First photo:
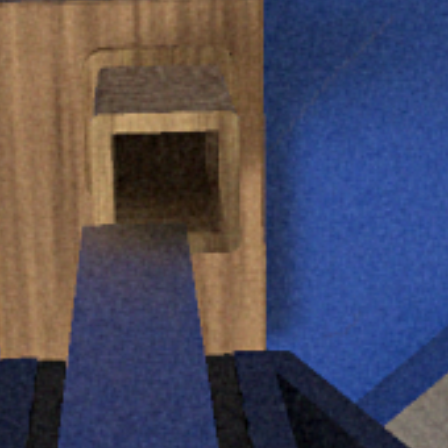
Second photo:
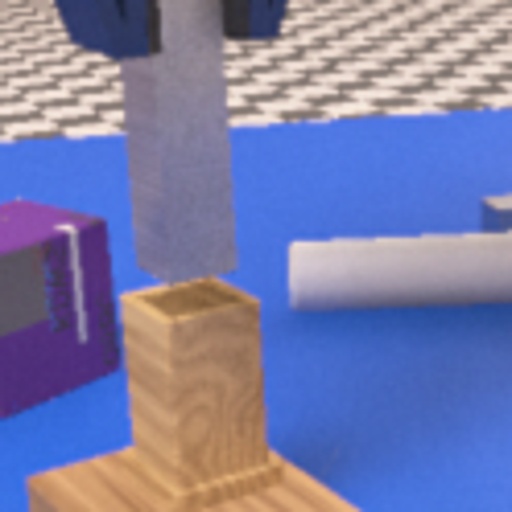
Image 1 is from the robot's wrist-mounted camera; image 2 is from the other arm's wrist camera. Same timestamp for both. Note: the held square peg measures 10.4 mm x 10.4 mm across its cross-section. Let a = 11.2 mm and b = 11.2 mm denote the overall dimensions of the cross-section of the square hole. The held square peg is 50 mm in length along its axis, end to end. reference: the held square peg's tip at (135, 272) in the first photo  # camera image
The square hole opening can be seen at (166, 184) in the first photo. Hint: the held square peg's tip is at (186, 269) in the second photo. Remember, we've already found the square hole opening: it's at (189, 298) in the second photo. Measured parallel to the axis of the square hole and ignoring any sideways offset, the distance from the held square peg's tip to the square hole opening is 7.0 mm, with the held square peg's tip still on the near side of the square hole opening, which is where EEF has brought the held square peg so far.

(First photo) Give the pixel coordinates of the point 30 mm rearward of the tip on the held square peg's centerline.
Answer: (137, 409)
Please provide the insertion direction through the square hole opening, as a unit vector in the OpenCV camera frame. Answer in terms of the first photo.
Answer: [-0.01, -0.18, 0.98]
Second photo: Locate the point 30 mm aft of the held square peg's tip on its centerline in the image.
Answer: (171, 55)
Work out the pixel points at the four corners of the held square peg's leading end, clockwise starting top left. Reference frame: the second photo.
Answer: (136, 267), (202, 253), (237, 271), (170, 286)
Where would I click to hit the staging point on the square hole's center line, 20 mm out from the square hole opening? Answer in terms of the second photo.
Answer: (179, 165)
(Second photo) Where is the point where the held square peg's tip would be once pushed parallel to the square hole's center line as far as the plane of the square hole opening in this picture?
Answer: (190, 316)
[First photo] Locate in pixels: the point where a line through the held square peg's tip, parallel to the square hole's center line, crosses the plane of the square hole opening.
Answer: (135, 248)
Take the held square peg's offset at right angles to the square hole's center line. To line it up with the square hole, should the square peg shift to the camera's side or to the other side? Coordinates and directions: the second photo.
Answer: the other side
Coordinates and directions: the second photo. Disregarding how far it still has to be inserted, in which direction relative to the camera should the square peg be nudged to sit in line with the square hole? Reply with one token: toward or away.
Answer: away
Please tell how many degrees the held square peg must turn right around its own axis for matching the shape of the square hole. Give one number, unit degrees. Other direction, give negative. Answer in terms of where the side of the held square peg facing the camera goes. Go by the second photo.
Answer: 0
